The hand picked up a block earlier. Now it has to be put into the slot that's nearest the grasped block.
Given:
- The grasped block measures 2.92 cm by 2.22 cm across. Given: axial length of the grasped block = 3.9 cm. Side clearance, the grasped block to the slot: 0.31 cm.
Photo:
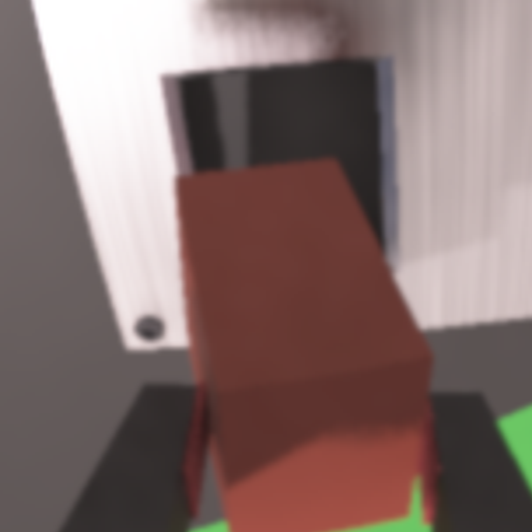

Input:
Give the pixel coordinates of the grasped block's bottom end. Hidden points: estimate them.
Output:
(256, 253)

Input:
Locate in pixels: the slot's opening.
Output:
(287, 182)

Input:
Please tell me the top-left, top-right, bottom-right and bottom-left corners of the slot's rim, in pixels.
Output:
(173, 84), (379, 68), (387, 265), (210, 278)

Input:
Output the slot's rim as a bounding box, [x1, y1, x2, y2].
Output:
[173, 68, 387, 278]

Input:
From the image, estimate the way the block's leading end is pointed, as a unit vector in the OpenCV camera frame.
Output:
[-0.28, -0.46, 0.84]

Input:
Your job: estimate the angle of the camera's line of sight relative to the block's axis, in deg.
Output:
39.4

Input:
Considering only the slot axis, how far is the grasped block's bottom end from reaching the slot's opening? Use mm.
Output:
9 mm

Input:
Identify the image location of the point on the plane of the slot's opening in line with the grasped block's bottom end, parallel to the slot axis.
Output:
(258, 215)

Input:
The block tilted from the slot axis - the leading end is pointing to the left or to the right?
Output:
Left

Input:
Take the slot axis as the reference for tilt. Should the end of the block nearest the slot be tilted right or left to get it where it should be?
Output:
right

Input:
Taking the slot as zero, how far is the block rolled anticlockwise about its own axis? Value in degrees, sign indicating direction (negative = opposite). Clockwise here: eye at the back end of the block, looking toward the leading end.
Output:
-5.8

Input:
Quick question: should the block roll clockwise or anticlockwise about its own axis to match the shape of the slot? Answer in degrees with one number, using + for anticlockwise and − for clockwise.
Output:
5.8

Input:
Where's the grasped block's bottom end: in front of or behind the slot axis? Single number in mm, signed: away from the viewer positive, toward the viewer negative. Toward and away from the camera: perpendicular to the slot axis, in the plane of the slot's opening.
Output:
6

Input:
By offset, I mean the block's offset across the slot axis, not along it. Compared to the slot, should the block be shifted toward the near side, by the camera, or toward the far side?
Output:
Toward the near side, 6 mm.

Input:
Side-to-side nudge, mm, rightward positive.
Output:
4 mm

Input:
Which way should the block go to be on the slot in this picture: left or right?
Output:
right

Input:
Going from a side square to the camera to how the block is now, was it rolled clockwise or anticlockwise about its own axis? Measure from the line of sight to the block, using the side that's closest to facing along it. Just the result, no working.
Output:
Clockwise

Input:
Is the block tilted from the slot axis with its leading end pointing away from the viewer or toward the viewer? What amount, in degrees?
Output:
1.6° away

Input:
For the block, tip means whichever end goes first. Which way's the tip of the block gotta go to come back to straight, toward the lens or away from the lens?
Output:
Toward
